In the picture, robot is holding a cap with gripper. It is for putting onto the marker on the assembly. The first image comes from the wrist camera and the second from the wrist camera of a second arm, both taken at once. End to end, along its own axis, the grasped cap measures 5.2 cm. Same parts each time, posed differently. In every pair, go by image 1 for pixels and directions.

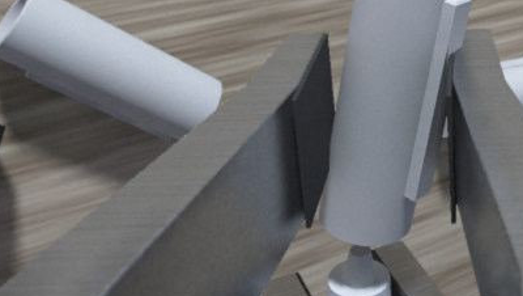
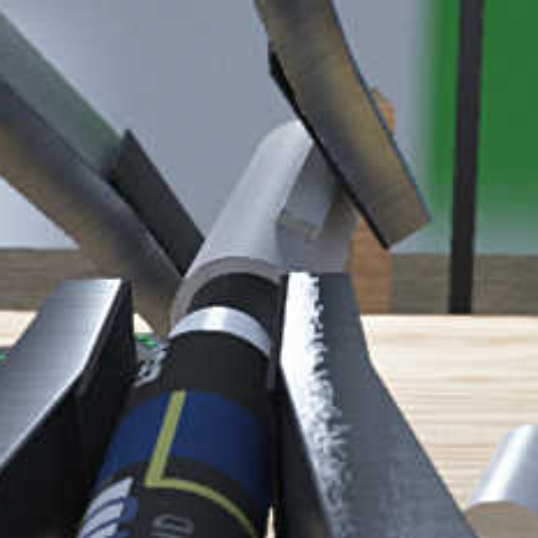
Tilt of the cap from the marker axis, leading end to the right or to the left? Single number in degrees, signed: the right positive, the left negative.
-7
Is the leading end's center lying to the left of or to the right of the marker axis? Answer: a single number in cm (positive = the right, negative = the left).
0.1
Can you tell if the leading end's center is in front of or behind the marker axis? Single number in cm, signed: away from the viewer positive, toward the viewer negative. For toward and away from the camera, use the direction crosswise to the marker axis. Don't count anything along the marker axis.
0.2
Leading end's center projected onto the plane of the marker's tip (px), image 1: (364, 243)

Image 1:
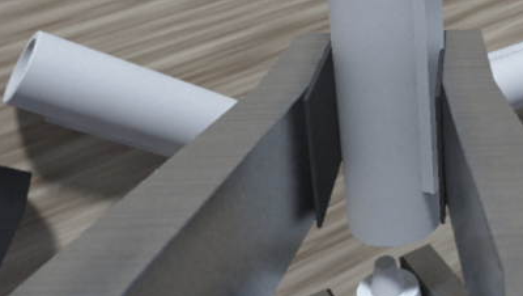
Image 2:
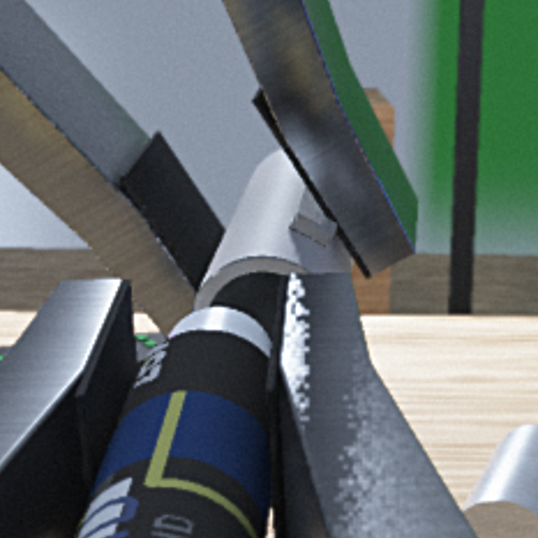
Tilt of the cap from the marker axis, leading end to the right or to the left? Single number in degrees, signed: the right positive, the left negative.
-2
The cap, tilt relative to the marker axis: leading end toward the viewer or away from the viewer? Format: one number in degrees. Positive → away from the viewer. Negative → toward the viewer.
-2
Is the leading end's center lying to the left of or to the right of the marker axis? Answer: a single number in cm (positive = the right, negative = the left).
0.3
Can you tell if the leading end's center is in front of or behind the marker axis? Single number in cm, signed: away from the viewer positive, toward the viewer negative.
0.4
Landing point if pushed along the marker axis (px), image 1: (398, 248)

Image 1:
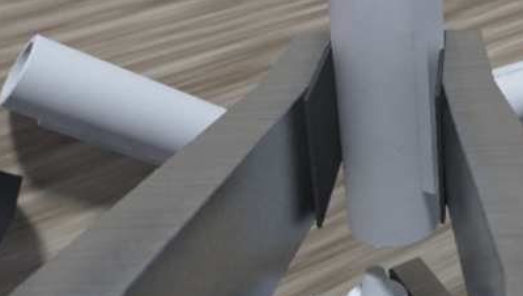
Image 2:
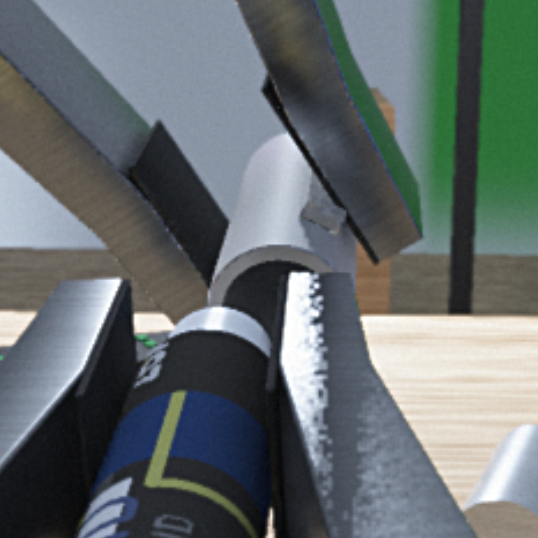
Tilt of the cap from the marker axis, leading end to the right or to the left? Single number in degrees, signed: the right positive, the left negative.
0
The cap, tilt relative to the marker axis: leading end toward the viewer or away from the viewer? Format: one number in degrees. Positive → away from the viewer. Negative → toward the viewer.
0
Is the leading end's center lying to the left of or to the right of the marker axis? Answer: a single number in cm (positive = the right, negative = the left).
0.5
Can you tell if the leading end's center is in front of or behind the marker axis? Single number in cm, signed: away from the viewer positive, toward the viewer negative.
0.4
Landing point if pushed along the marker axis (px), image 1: (397, 257)
